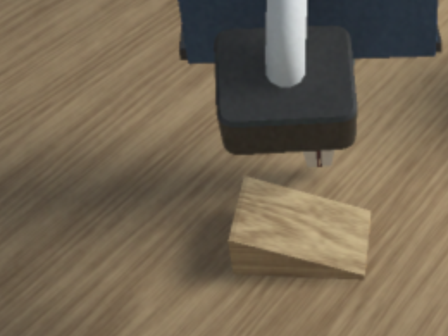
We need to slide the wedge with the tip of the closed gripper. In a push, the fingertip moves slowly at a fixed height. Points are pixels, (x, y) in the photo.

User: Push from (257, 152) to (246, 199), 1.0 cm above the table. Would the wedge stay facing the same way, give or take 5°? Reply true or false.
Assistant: false
